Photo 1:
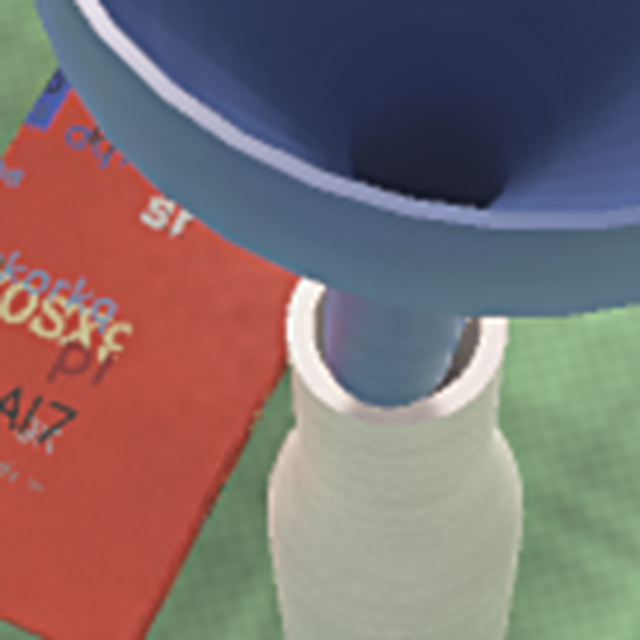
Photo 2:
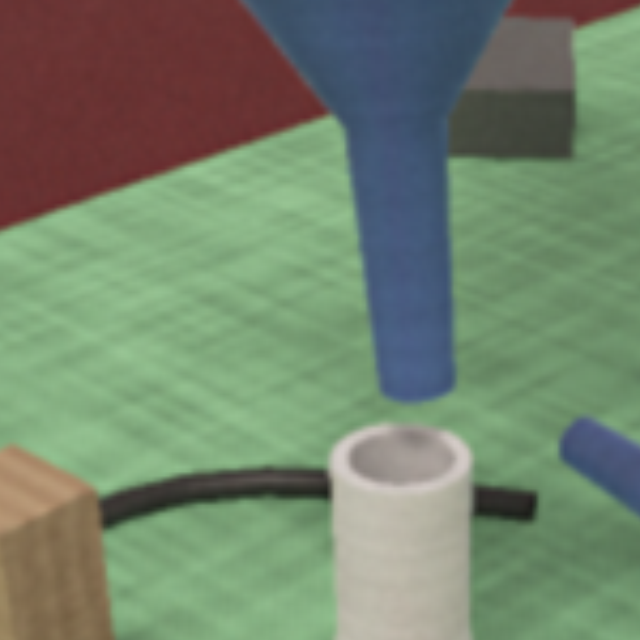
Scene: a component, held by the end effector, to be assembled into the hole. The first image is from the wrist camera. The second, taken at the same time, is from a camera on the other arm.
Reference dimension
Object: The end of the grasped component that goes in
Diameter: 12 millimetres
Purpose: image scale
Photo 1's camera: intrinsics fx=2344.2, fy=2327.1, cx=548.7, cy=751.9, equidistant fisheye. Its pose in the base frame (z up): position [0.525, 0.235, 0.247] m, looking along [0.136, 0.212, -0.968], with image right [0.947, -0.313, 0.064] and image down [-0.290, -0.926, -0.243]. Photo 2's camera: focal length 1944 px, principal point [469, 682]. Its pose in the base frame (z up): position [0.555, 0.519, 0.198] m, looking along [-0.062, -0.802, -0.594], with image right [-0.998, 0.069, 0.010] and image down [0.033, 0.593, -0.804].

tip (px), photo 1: [387, 349]
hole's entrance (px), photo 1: [396, 325]
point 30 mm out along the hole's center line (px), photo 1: [399, 143]
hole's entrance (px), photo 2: [401, 457]
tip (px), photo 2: [417, 385]
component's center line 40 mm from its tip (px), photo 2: [389, 59]
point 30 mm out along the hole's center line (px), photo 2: [398, 229]
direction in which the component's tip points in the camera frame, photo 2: [0.06, 0.83, 0.56]
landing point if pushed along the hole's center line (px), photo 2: [417, 437]
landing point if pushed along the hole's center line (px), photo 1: [387, 386]

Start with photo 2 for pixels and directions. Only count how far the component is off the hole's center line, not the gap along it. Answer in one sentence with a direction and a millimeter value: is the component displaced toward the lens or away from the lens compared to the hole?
It is displaced 5 mm away from the lens.

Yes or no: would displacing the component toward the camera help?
Yes

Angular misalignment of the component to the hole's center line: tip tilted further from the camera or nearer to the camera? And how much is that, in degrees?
nearer, 3°

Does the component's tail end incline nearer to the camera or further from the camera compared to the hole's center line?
further

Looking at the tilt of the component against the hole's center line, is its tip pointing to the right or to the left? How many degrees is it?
right, 4°

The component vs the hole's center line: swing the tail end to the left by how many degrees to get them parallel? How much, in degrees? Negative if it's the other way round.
-4

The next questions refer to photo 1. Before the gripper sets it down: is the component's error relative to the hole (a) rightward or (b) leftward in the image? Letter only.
b

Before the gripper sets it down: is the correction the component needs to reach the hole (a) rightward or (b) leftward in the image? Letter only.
a
